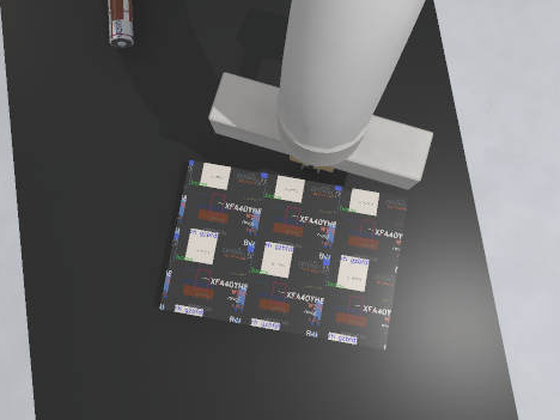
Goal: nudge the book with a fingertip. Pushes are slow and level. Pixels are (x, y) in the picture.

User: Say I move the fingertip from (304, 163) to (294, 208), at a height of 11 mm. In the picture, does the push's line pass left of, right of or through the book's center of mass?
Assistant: Through it

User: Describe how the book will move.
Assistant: It slides along with almost no turn.
